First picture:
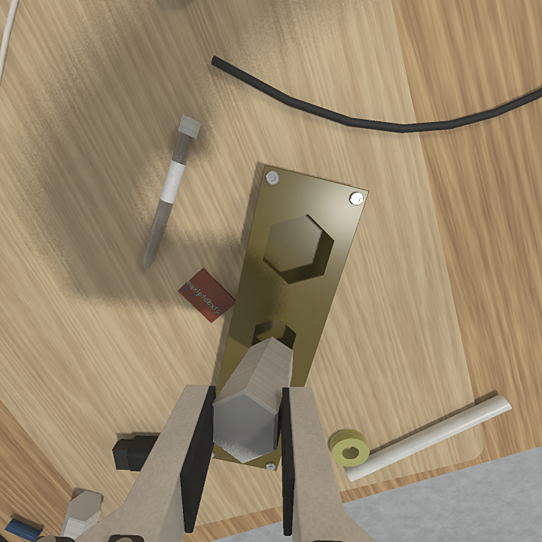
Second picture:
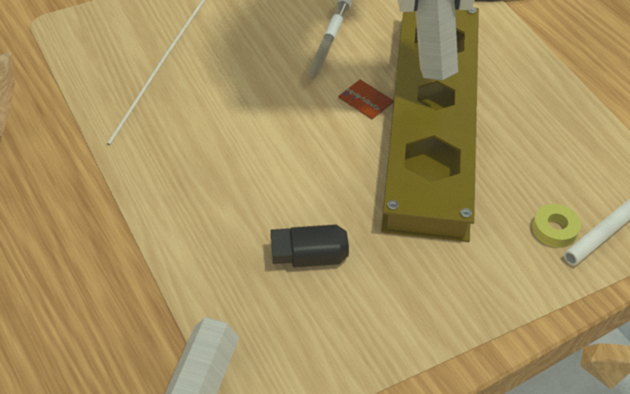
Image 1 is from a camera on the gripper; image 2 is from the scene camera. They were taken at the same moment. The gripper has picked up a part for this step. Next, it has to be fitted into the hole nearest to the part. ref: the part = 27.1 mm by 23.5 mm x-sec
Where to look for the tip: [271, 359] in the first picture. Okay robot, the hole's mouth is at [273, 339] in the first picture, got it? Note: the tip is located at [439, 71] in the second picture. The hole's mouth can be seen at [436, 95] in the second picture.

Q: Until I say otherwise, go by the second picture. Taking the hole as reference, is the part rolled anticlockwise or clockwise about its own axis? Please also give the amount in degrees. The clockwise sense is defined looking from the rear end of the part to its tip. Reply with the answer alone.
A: anticlockwise, 12°
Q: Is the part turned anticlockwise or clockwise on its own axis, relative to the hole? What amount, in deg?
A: anticlockwise, 12°
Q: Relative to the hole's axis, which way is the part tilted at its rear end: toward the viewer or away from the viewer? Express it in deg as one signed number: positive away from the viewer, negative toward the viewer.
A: 11
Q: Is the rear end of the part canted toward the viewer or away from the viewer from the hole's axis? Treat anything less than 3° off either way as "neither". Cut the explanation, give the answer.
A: away
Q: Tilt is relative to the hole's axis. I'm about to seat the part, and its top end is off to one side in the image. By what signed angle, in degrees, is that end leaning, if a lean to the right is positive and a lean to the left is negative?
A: -11°
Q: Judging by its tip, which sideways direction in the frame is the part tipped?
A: Right
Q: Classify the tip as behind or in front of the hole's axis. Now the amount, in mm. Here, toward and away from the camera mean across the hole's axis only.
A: 0 mm
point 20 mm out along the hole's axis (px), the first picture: [273, 358]
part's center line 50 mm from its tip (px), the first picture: [251, 409]
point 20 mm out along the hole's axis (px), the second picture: [440, 74]
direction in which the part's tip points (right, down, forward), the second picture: [0.13, 0.78, 0.61]
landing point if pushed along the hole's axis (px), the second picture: [435, 94]
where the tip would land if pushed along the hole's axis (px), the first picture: [272, 338]
